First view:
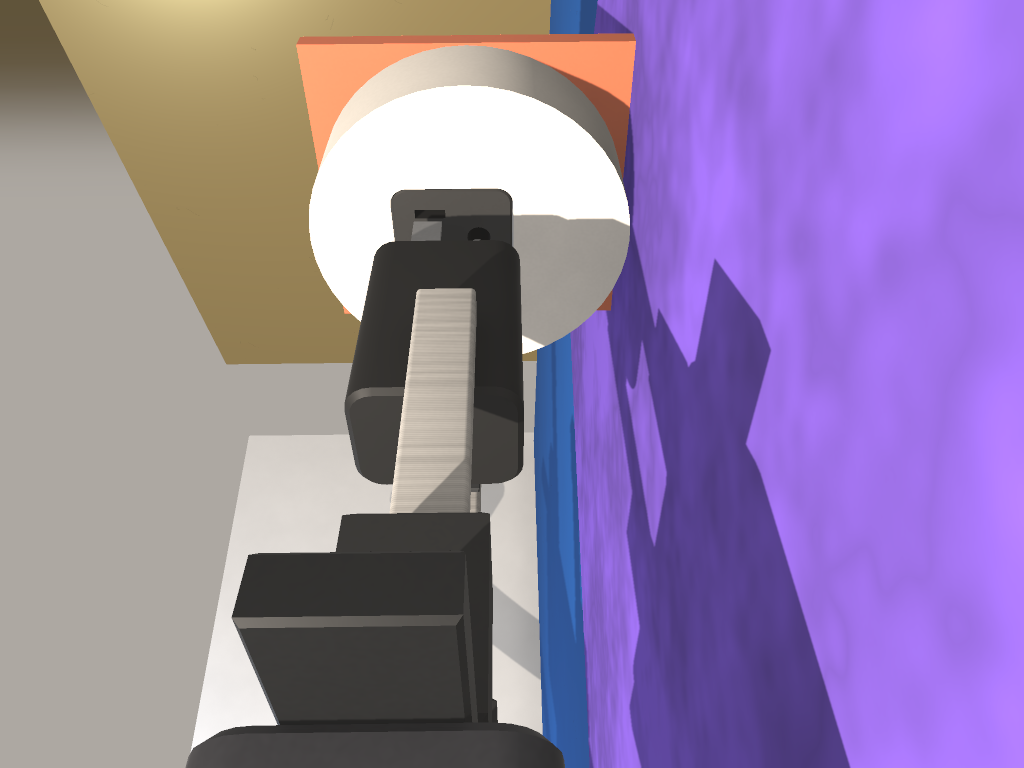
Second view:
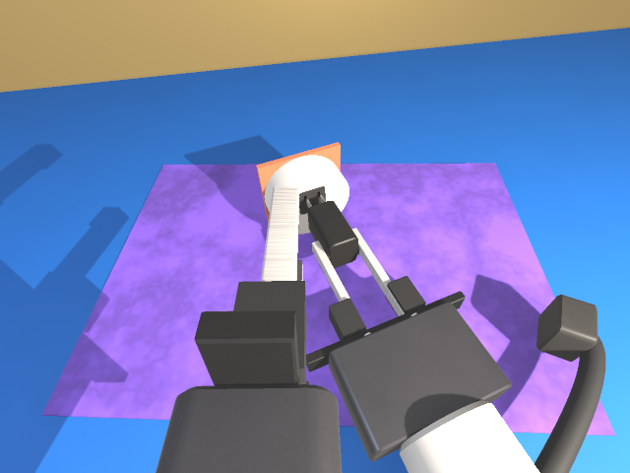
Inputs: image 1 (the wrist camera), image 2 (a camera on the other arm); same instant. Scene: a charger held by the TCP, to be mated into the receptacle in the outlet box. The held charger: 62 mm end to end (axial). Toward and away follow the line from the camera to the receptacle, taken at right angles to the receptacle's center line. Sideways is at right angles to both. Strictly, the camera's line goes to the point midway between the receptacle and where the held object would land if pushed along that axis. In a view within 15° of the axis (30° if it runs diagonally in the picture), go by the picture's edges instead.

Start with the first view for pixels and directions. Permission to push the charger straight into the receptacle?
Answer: Yes. It's lined up and straight, so slide it straight in.
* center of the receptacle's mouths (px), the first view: (453, 237)
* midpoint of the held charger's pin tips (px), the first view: (452, 247)
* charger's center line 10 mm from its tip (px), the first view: (450, 272)
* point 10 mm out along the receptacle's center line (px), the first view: (452, 261)
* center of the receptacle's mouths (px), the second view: (312, 200)
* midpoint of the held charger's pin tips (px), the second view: (314, 203)
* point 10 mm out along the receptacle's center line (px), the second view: (316, 208)
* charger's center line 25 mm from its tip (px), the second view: (325, 222)
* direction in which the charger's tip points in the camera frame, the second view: [-0.38, -0.70, 0.61]
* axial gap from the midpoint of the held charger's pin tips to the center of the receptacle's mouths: 4 mm
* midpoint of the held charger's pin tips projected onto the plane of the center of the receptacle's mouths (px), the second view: (312, 200)
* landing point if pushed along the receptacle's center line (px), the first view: (453, 237)
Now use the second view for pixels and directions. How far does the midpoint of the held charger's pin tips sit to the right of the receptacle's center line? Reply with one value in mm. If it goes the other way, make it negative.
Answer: 0
